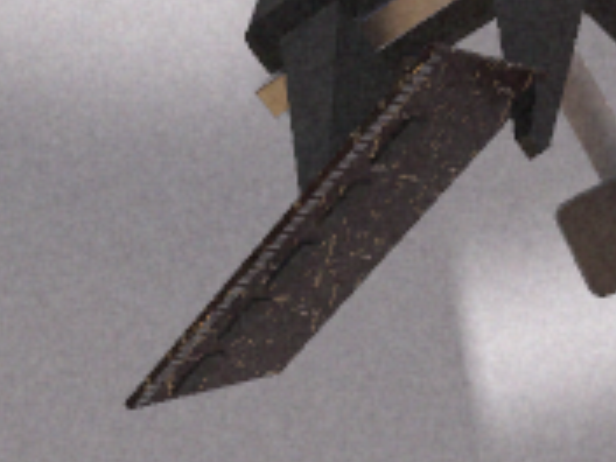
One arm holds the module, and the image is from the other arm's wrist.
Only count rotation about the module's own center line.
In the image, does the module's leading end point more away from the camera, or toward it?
toward
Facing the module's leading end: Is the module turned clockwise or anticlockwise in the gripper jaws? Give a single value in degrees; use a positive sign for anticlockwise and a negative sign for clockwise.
16
